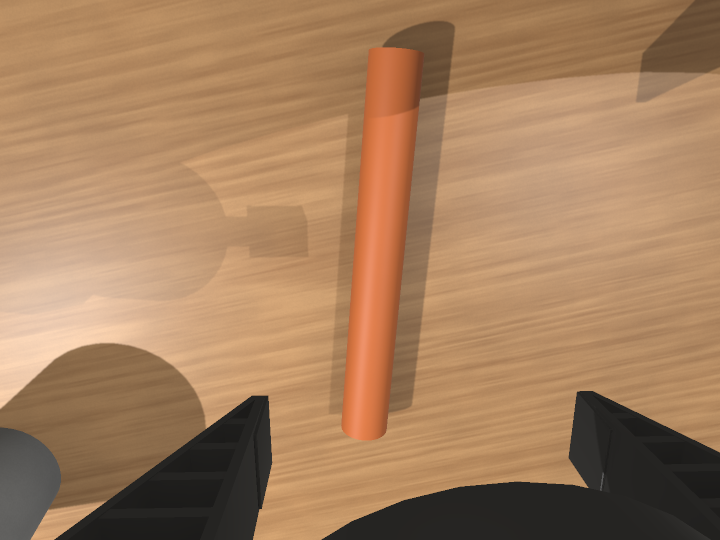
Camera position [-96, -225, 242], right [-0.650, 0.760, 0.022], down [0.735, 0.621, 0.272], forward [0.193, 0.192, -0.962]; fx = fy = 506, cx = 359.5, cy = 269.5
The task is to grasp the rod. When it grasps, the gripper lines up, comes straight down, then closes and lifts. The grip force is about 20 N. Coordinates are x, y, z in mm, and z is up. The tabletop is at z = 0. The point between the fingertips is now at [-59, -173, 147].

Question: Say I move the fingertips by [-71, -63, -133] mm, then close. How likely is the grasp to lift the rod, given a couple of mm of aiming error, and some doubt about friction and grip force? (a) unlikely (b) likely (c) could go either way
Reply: c

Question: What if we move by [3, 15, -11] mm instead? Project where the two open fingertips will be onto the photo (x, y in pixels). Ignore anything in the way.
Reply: [319, 447] and [587, 442]

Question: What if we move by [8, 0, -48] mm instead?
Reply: [276, 358] and [486, 355]

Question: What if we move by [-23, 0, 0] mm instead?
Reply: [340, 352] and [654, 348]

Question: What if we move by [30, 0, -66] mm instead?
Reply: [245, 377] and [430, 375]
